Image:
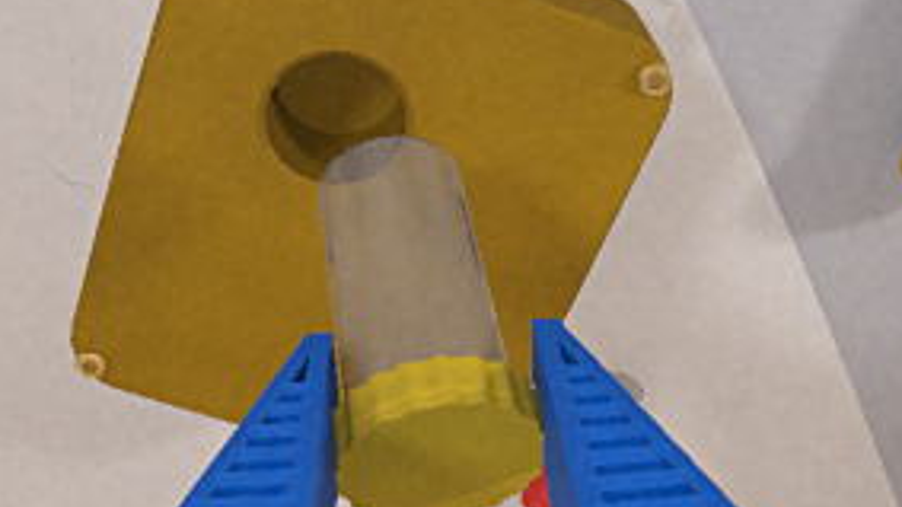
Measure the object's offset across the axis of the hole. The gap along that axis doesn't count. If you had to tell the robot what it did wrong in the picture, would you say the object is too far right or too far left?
I'd say it's too far right.

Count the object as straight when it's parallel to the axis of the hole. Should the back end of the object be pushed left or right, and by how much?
Left, 8°

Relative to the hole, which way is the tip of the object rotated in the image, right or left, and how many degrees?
Left, 8 degrees

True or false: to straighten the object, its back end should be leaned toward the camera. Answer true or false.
true

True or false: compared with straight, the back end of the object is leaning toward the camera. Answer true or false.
false
